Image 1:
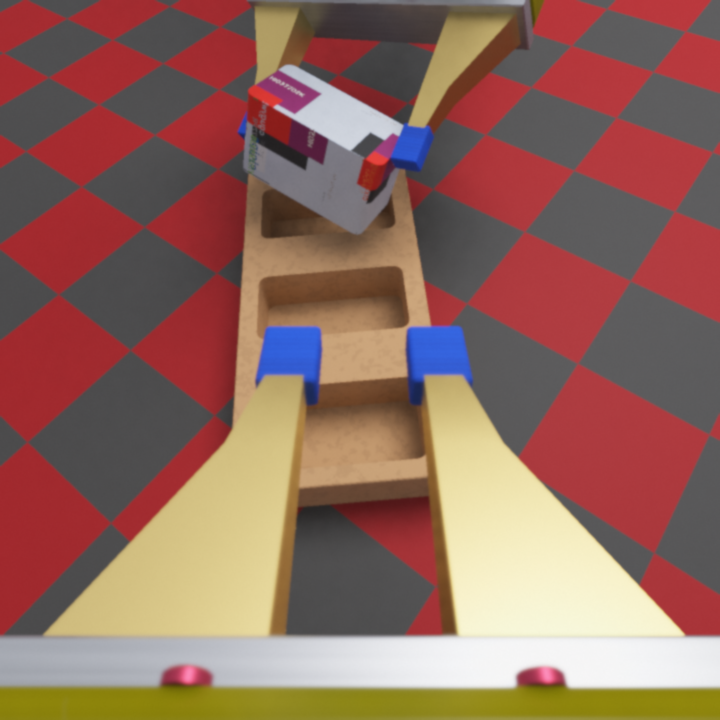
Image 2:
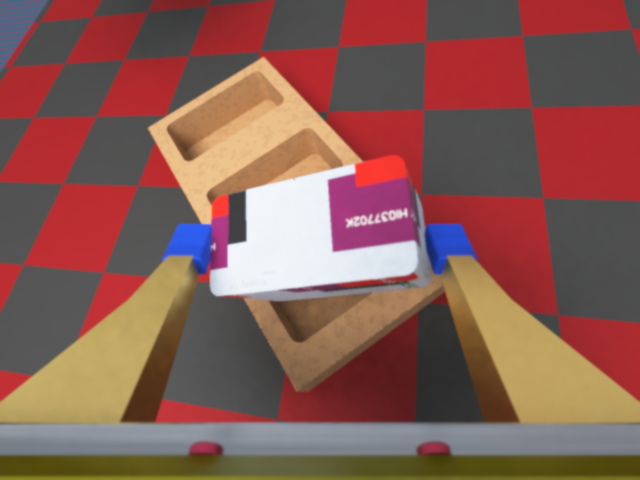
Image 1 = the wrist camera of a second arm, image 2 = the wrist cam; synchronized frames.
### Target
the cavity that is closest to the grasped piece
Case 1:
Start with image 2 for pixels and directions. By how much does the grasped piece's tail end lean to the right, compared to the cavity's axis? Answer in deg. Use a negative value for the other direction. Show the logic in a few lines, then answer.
Bottom at (342, 252)
30 mm back along its center line: (307, 234)
If it were straight, that would be at (330, 214)
The difference has a component of 27.9 px to the left
At about 3.49 px/mm, that's 27.9 / 3.49 = 8.0 mm
Its tail end leans asin(8.0 / 30) = 15° that way, so its bottom points to the right
Answer: -15

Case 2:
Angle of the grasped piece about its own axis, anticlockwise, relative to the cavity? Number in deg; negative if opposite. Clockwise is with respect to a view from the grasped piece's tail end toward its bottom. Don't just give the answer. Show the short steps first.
Across its bottom, its midline runs from (338, 212) to (345, 295)
Matched to the cavity, that would run from (318, 222) to (367, 285)
So it's rolled about 33° clockwise
Answer: -33

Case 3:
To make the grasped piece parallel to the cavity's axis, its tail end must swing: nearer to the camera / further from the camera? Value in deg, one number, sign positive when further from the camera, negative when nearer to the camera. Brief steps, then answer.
Bottom at (342, 252)
30 mm back along its center line: (307, 234)
If it were straight, that would be at (330, 214)
The difference has a component of 9.7 px nearer to the camera
At about 3.09 px/mm, that's 9.7 / 3.09 = 3.1 mm
Its tail end leans asin(3.1 / 30) = 6° that way, so its bottom points further from the camera
Answer: 6
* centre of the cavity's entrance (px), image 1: (327, 208)
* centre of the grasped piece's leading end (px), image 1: (317, 184)
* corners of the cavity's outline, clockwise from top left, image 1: (262, 189), (389, 178), (396, 227), (260, 239)
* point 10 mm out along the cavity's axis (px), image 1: (324, 191)
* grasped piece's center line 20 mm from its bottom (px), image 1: (325, 146)
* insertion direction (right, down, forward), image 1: [0.05, 0.52, 0.85]
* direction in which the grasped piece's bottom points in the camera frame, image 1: [-0.24, 0.54, 0.81]
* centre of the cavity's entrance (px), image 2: (338, 267)
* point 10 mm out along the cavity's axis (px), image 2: (335, 259)
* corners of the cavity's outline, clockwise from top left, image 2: (256, 280), (375, 198), (426, 254), (296, 347)
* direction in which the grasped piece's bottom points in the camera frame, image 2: [0.39, 0.20, 0.90]
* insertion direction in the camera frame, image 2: [0.17, 0.40, 0.90]
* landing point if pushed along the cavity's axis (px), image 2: (345, 264)
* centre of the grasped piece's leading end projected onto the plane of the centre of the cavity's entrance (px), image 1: (320, 207)
